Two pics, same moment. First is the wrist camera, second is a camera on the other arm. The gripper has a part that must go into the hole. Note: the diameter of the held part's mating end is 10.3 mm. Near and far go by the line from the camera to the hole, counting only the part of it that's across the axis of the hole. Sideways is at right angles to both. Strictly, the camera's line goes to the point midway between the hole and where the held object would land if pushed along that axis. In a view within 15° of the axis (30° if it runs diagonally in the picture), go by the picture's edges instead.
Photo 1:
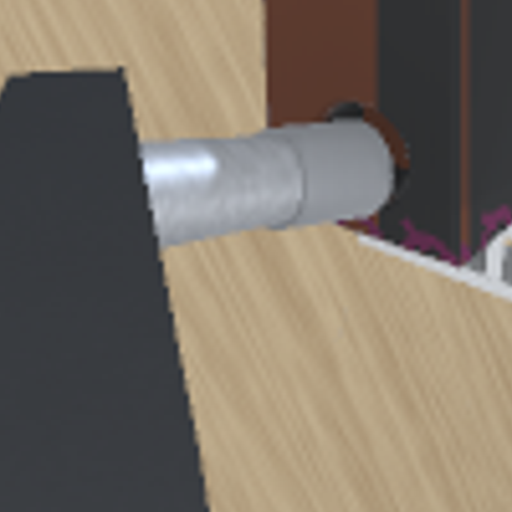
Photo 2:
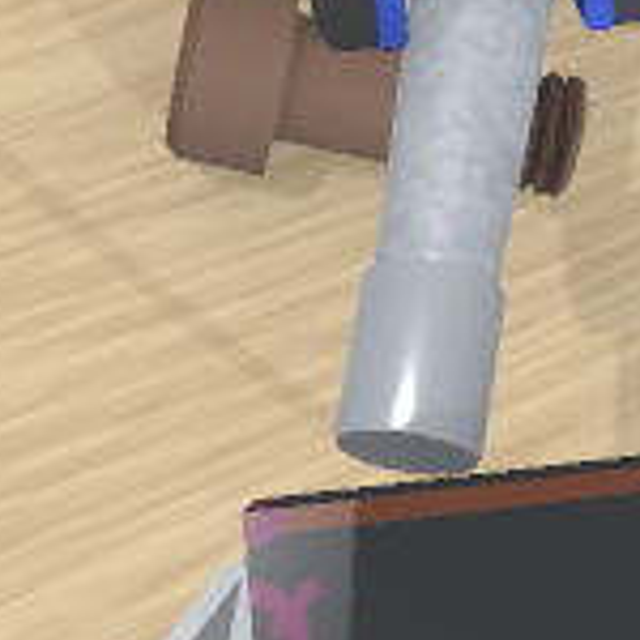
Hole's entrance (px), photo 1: [359, 155]
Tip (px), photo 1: [359, 168]
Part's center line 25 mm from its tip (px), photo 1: [173, 192]
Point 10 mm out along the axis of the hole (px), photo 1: [305, 193]
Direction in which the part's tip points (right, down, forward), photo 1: [0.77, -0.01, 0.64]
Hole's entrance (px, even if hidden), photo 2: [411, 489]
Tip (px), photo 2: [406, 453]
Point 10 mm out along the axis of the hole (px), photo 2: [395, 345]
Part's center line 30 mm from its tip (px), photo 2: [470, 72]
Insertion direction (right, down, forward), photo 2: [0.12, 0.98, -0.15]
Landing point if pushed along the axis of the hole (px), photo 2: [410, 488]
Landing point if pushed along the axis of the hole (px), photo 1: [372, 159]

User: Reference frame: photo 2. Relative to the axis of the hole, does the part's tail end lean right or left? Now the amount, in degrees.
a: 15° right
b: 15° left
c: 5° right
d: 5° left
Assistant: a

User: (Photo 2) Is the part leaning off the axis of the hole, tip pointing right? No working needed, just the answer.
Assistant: No

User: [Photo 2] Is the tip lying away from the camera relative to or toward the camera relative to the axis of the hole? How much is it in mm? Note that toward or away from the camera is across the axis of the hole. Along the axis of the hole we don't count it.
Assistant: Toward, 1.6 mm

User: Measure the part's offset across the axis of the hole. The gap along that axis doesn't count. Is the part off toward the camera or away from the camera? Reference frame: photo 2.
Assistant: toward the camera

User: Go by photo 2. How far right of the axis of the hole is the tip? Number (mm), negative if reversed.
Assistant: 0.0

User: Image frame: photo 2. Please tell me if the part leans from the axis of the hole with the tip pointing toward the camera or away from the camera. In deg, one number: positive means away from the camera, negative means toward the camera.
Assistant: -13

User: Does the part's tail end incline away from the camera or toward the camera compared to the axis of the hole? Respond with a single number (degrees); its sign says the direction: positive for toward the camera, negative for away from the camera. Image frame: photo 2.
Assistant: -13
